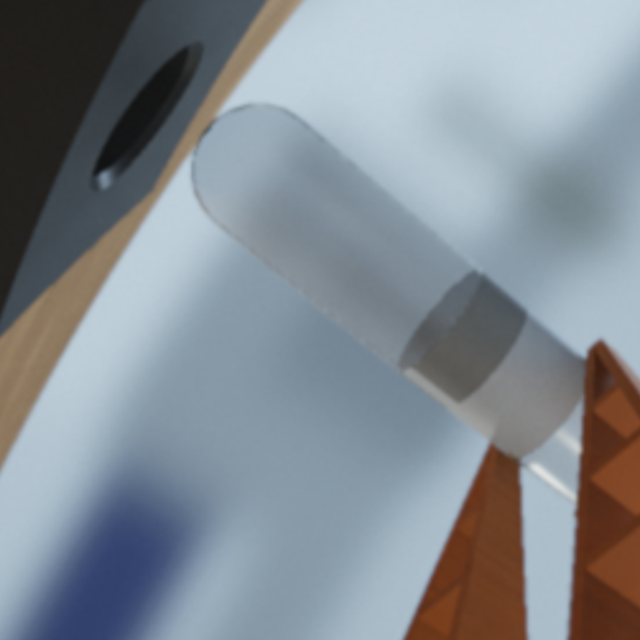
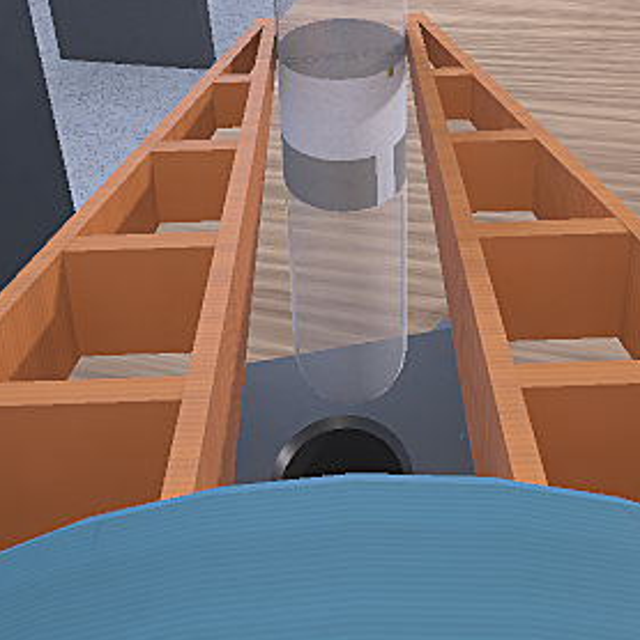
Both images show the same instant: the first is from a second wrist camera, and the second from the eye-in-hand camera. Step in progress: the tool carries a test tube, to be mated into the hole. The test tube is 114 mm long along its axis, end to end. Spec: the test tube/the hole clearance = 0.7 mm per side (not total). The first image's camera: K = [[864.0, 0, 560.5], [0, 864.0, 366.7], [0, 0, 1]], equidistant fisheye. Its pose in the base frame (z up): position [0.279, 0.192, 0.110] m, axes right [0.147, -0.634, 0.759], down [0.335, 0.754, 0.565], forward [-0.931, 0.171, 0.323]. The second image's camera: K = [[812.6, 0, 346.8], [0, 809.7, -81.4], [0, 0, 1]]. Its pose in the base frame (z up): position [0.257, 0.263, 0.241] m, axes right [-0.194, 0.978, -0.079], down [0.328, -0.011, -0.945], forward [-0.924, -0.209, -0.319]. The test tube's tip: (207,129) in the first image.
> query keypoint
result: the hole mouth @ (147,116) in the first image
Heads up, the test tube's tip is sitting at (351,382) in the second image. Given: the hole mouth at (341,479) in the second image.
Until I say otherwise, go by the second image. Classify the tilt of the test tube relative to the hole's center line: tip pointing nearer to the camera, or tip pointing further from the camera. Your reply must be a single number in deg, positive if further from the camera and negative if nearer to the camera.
1

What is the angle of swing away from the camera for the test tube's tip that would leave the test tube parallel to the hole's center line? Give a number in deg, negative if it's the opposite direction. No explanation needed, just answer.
-1
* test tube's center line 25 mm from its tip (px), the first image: (310,214)
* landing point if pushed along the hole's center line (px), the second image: (353,405)
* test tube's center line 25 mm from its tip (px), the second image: (348,294)
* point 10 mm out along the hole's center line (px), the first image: (193,151)
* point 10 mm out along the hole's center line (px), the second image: (337,443)

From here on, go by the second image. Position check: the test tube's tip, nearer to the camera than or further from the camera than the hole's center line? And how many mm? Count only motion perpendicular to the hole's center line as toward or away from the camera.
further, 16.8 mm

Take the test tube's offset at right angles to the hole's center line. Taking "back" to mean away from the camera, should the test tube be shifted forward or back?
forward
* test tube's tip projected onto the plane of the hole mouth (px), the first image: (178,107)

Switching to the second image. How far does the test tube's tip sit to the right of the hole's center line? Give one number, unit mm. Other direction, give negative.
4.3

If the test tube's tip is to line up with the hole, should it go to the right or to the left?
left

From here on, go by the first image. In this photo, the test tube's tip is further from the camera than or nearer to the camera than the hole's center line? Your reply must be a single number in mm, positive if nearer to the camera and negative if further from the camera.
-16.7
